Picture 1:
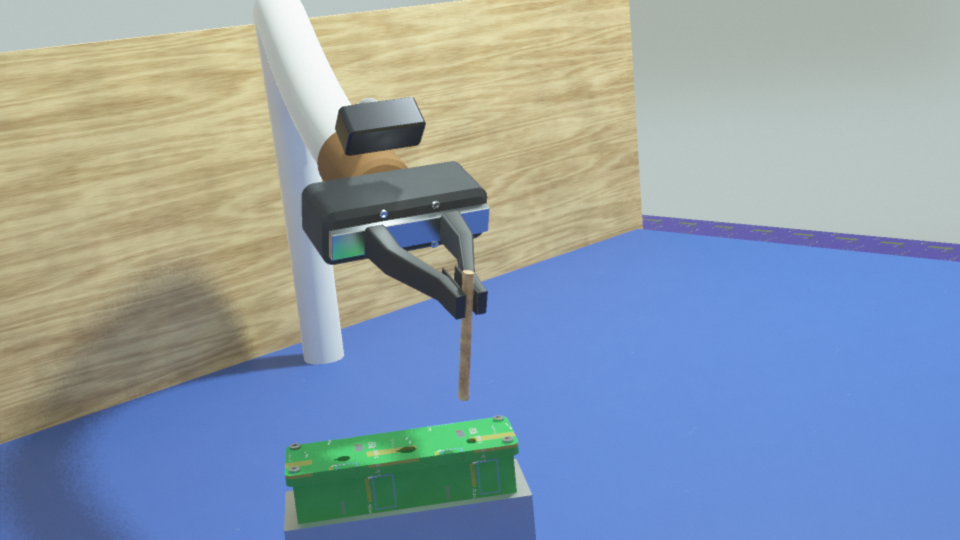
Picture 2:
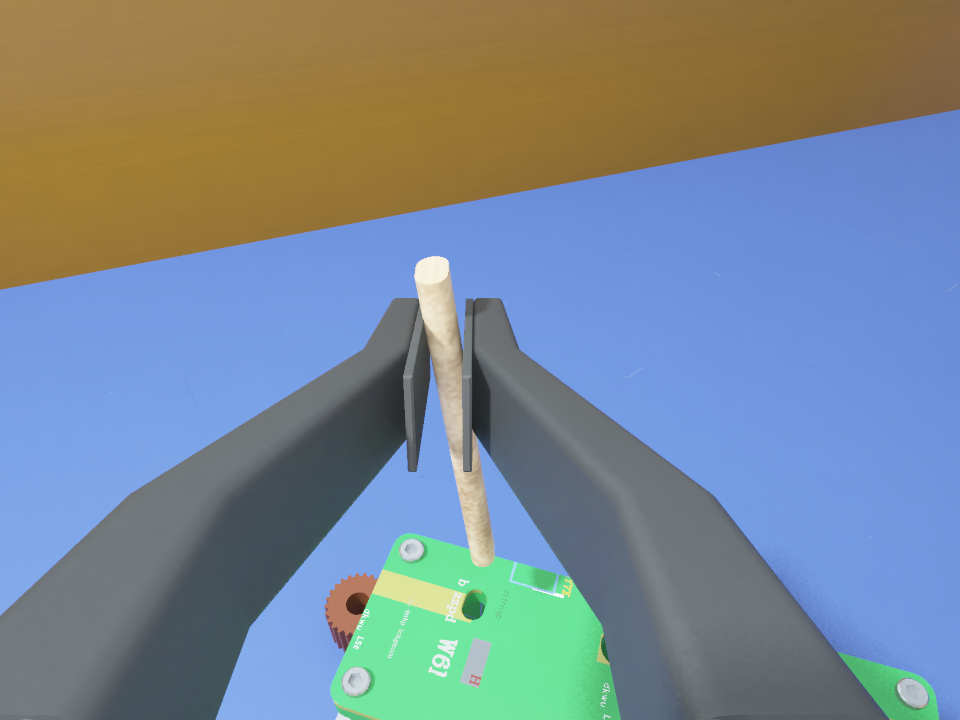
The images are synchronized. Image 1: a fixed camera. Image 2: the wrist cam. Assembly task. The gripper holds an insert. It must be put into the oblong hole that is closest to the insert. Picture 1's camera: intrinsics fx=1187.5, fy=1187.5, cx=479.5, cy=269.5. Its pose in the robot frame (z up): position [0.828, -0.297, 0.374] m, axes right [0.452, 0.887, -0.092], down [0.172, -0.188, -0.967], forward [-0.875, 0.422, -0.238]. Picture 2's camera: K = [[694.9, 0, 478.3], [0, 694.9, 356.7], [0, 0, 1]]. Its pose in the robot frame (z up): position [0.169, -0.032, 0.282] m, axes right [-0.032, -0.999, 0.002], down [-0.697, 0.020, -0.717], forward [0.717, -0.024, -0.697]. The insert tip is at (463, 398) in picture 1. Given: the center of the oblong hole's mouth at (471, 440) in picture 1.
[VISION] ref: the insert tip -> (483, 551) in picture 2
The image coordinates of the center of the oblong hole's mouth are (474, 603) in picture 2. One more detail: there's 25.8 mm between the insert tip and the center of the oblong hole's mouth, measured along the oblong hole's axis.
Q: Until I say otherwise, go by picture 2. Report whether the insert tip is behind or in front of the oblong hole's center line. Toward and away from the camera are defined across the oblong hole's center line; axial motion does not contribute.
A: In front

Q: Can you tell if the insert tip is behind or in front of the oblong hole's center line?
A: In front

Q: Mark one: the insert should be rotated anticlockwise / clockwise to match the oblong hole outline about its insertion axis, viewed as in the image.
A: clockwise

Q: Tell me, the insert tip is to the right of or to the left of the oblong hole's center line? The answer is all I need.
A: Right

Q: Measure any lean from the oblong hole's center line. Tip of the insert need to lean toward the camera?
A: No

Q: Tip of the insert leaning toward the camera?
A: Yes
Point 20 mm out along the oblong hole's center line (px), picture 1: (468, 407)
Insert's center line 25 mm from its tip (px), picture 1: (465, 356)
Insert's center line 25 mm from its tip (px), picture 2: (469, 478)
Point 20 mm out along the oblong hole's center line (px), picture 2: (474, 562)
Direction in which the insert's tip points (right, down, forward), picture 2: [0.11, 0.76, 0.64]
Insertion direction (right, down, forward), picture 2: [0.00, 0.72, 0.70]
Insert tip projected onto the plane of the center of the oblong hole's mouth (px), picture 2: (482, 606)
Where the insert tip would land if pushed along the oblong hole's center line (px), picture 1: (467, 441)

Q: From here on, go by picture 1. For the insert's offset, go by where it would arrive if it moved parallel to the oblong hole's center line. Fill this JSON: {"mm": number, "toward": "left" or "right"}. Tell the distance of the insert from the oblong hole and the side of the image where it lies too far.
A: {"mm": 2, "toward": "left"}

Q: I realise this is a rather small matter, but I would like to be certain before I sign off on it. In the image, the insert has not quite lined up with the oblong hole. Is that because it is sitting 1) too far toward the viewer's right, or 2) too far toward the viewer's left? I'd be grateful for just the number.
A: 2
